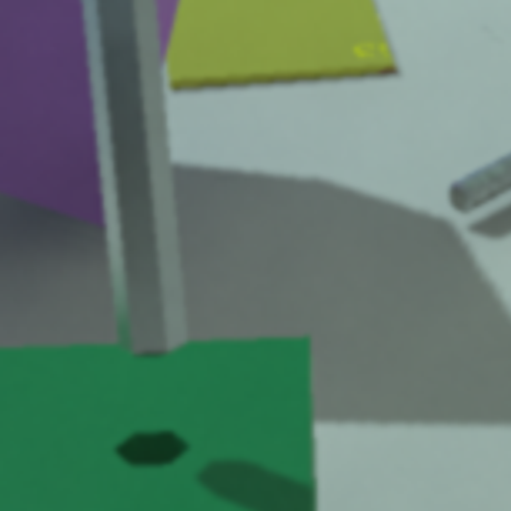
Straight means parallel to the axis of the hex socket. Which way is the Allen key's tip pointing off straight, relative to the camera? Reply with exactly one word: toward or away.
toward
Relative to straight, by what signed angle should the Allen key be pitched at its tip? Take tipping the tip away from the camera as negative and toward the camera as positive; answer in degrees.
-11°
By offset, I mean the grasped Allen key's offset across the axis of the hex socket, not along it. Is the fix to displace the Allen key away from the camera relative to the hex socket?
No
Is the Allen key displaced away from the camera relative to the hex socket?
Yes
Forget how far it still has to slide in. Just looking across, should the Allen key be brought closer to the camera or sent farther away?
closer
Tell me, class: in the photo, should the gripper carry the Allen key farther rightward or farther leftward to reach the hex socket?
It should carry it farther leftward.
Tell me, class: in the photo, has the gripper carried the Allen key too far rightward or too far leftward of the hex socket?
It has carried it too far rightward.
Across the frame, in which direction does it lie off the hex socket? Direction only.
right
